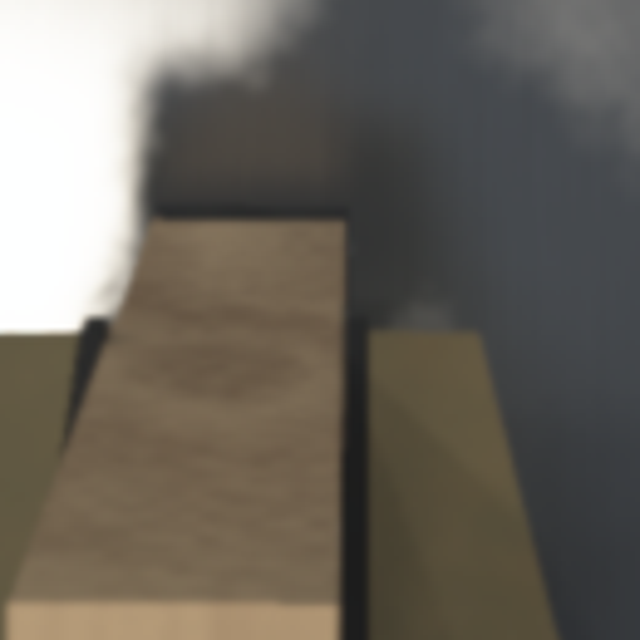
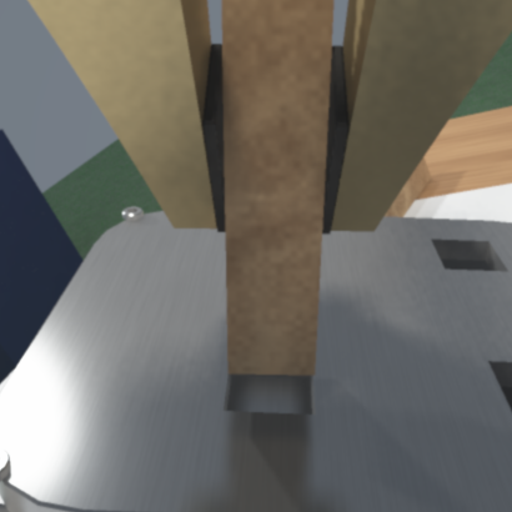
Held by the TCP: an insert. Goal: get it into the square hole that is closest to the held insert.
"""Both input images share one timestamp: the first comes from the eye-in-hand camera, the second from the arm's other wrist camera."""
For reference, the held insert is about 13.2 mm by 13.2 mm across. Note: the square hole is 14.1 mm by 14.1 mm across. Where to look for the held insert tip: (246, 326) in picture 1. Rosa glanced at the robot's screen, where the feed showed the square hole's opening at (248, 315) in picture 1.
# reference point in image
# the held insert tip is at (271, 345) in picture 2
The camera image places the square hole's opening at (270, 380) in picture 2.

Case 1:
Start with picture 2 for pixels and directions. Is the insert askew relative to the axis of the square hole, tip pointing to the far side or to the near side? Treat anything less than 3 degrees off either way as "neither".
neither
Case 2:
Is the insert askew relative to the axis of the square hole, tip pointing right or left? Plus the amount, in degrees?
Right, 1 degree
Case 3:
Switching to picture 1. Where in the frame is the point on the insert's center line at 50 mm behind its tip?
(196, 618)
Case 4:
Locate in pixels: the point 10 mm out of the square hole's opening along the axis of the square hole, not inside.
(243, 352)
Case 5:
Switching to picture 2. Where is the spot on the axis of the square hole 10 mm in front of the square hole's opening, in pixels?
(272, 329)
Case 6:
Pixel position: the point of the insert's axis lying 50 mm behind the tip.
(277, 33)
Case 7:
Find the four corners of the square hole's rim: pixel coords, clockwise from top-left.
(231, 350), (311, 354), (315, 414), (223, 410)
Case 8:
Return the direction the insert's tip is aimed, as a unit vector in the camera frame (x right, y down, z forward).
[-0.01, 0.93, 0.37]
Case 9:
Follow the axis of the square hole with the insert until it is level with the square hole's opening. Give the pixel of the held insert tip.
(270, 377)
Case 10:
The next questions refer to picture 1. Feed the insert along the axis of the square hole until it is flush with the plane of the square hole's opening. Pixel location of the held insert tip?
(249, 303)
